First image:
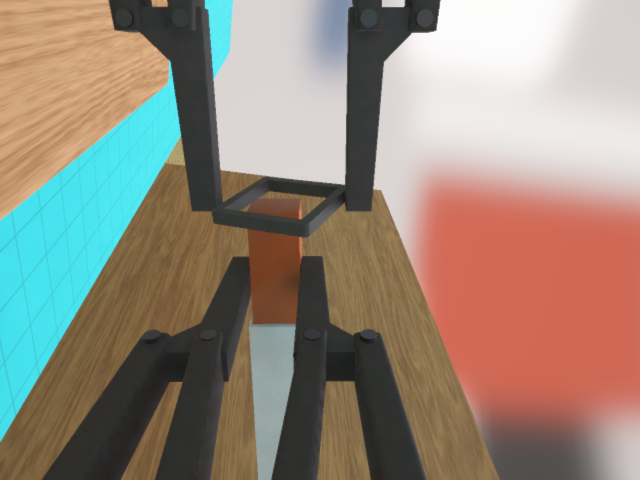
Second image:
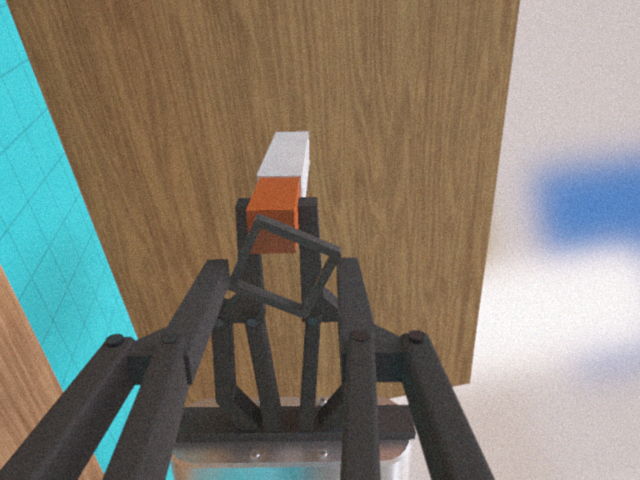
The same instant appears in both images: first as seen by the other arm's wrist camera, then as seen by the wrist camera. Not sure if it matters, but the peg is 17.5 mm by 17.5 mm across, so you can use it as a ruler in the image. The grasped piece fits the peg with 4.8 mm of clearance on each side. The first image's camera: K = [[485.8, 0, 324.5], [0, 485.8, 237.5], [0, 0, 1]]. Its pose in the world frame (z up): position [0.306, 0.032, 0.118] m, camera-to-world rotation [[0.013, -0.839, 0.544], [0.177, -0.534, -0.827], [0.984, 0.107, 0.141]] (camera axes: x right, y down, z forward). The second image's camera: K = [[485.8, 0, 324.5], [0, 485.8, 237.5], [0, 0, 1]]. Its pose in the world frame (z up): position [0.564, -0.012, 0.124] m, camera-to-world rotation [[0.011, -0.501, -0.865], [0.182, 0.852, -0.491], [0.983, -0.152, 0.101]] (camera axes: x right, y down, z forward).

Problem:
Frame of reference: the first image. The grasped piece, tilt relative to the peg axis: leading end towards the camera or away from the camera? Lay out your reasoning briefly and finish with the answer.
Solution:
If it were straight, the grasped piece would be seen about 73° from end-on
It's seen about 68° from end-on
Its back end leans 73 - 68 = 5° towards the camera, so its leading end points away from the camera
Final answer: away

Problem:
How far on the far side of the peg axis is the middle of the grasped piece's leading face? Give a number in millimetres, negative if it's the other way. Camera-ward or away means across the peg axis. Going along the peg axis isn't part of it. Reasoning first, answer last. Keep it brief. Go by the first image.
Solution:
The first image: leading end at (284, 209), peg at (275, 205)
The second image: leading end at (283, 265), peg at (271, 232)
Let g be the gap along the axis, d the offset away from the first image's camera, and s the offset to the right in the first image
s ≈ 3.0 mm
In the first image it looks -1.7 mm out along the axis: 0.96 g + 0.28 d = -1.7
In the second image it looks 11.0 mm out along the axis: 0.4 g - 0.86 d - 0.33 s = 11.0
Solving: g = 2.0 mm, d = -13.0 mm
Final answer: -13.0

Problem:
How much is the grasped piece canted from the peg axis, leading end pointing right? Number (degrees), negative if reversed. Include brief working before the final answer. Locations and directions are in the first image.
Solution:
Leading end at (284, 209)
10 mm back along its center line: (281, 180)
If it were straight, that would be at (283, 179)
The difference has a component of 2.0 px left
At about 3.17 px/mm, that's 2.0 / 3.17 = 0.6 mm
Its back end leans asin(0.6 / 10) = 3° that way, so its leading end points right
Final answer: 3

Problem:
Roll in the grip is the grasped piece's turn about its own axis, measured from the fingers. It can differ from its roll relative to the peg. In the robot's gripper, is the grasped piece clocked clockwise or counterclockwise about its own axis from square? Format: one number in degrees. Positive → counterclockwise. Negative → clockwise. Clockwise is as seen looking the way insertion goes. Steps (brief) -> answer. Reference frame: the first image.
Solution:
Across its leading end, its midline runs from (240, 204) to (331, 216)
Square in the fingers, that would run from (232, 212) to (335, 207)
So it's rolled about 25° clockwise
Final answer: -25

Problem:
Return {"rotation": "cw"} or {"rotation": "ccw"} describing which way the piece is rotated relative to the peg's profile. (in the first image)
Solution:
{"rotation": "cw"}

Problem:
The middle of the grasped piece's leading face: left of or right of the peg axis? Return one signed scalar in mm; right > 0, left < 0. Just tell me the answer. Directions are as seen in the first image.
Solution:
3.0
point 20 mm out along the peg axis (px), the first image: (273, 147)
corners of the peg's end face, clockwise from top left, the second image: (246, 210), (294, 209), (295, 253), (249, 253)
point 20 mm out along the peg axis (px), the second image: (265, 255)
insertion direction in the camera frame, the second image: [0.00, -0.39, 0.92]
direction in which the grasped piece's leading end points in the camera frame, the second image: [0.05, -0.49, 0.87]
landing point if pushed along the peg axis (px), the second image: (284, 263)
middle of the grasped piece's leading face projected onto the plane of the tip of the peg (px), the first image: (284, 216)
